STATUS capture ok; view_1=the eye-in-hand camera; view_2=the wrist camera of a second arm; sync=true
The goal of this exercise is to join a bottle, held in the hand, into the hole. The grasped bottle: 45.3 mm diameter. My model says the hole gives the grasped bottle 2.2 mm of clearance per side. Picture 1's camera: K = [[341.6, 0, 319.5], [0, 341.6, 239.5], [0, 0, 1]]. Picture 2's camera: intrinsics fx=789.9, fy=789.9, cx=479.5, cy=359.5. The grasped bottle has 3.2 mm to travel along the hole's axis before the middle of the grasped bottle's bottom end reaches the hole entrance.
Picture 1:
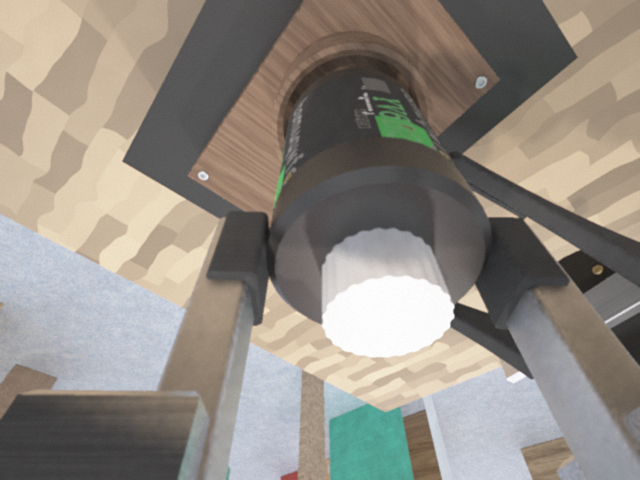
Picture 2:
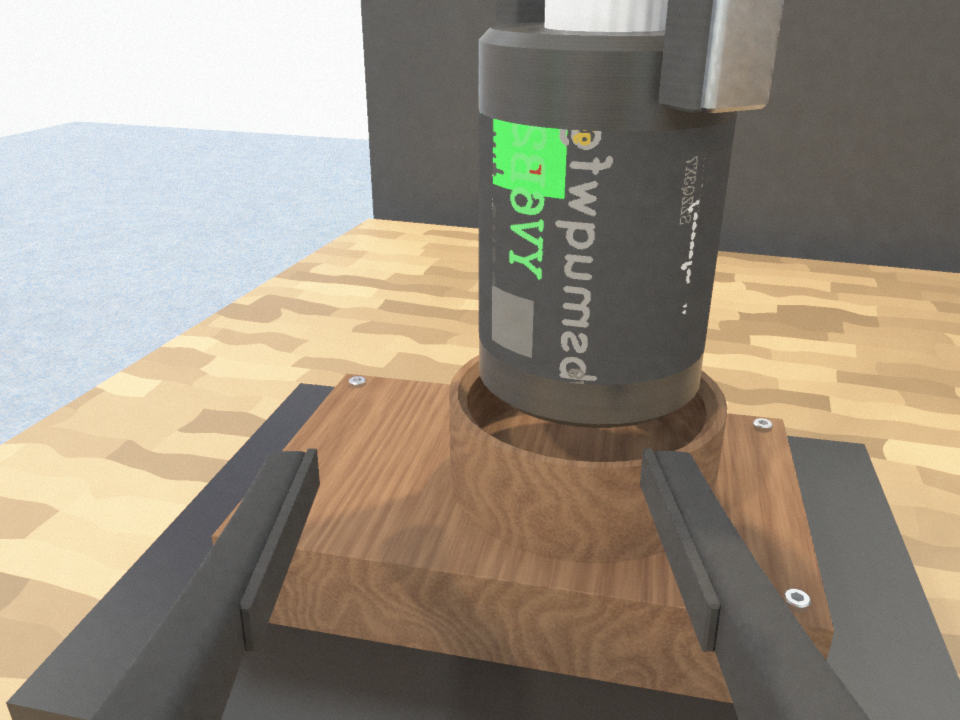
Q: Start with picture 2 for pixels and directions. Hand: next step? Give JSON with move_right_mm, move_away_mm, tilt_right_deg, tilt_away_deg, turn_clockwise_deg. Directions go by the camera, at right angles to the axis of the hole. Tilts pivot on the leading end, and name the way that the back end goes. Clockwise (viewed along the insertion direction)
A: {"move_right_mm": -0.2, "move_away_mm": -0.4, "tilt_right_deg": 0, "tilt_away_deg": 0, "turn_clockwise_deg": 0}
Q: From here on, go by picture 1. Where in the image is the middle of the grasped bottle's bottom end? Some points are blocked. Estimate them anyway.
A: (352, 135)
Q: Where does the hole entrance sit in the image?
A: (351, 133)
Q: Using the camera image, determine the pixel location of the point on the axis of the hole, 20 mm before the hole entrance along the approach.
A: (356, 158)
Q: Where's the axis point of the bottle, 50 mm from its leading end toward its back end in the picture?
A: (368, 220)
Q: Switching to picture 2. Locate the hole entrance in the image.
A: (585, 391)
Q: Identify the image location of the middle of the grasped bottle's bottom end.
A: (587, 377)
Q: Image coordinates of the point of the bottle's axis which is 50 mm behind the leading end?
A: (603, 131)
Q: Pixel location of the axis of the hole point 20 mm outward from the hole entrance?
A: (591, 302)
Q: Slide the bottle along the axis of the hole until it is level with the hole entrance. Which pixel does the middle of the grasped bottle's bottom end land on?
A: (586, 390)
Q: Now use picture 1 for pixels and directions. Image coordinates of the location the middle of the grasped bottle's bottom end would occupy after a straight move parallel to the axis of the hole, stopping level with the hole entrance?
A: (351, 132)
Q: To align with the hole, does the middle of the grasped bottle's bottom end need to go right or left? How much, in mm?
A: Right, 0.1 mm
